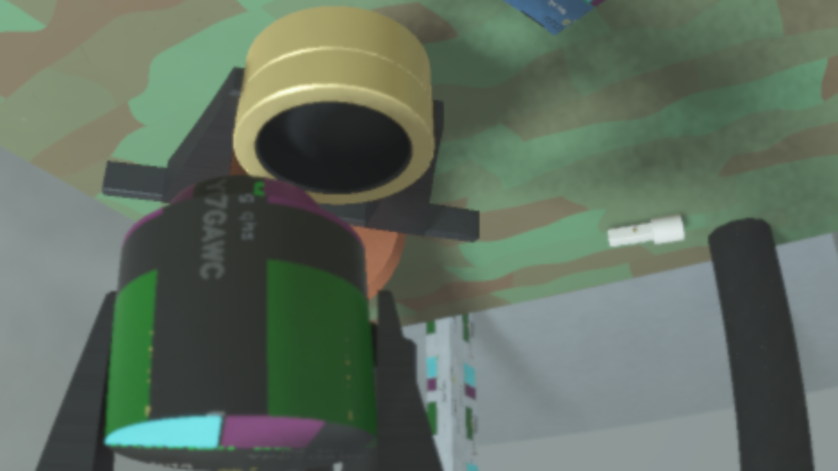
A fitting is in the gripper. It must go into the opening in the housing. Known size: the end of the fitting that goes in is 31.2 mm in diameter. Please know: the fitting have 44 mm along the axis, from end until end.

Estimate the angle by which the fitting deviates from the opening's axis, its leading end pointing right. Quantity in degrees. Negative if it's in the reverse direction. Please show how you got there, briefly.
Leading end at (244, 218)
30 mm back along its center line: (242, 369)
If it were straight, that would be at (230, 369)
The difference has a component of 12.0 px right
At about 5.74 px/mm, that's 12.0 / 5.74 = 2.1 mm
Its tail end leans asin(2.1 / 30) = 4° that way, so its leading end points left
So: -4
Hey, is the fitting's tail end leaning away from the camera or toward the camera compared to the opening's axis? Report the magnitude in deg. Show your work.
If it were straight, the fitting would be seen about 60° from end-on
It's seen about 59° from end-on
Its tail end leans 60 - 59 = 1° toward the camera, so its leading end points away from the camera
So: Toward, 1 degree
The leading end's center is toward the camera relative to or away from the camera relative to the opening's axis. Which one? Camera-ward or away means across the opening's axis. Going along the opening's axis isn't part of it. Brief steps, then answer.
Leading end at (244, 218), opening at (333, 152)
Gap along the axis ≈ 23.1 mm
Pushed straight in, it lands at (256, 123)
Its miss has a component of 22.3 px toward the camera
Scale that way ≈ 2.8 px/mm
Offset = 22.3 / 2.8 = 8.0 mm
So: Toward
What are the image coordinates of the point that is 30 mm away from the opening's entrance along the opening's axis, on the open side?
(327, 275)
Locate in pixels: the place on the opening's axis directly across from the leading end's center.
(329, 244)
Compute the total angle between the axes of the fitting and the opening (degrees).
4 degrees
